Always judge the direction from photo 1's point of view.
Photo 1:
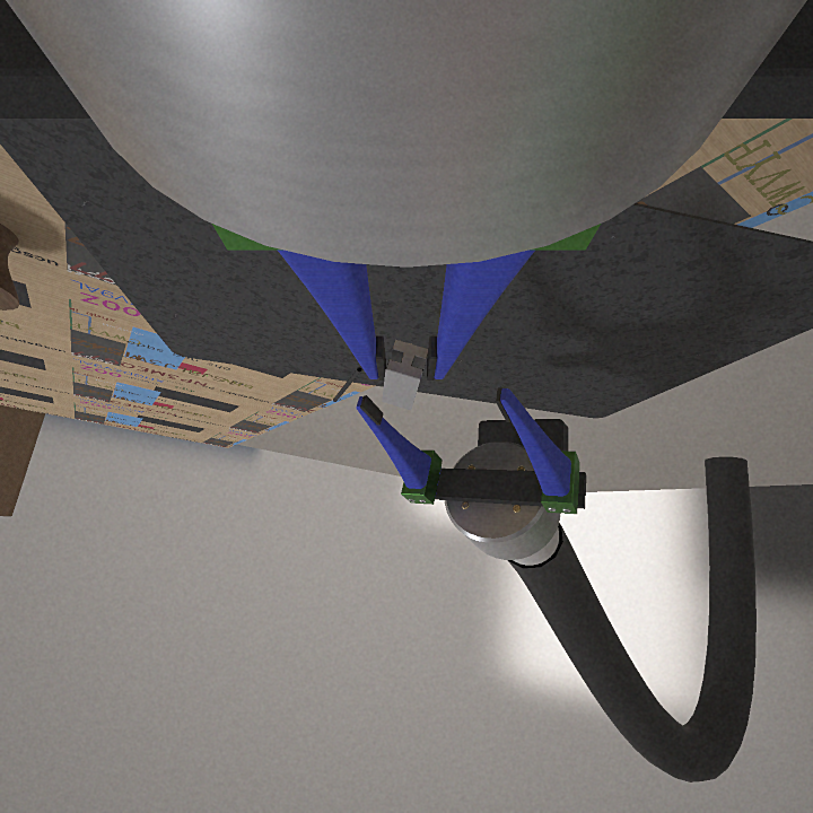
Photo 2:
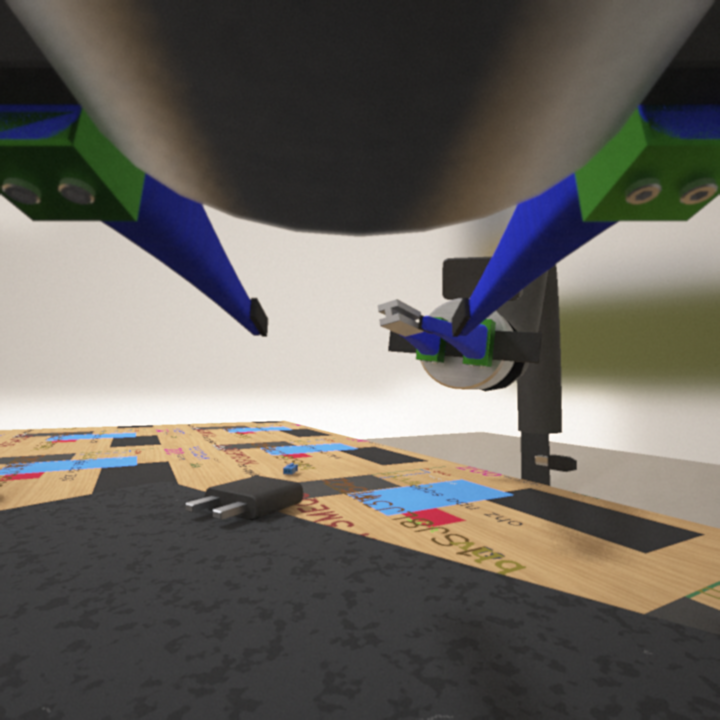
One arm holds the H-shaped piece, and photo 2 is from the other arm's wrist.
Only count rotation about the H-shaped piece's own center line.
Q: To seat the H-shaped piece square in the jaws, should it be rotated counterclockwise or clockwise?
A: counterclockwise
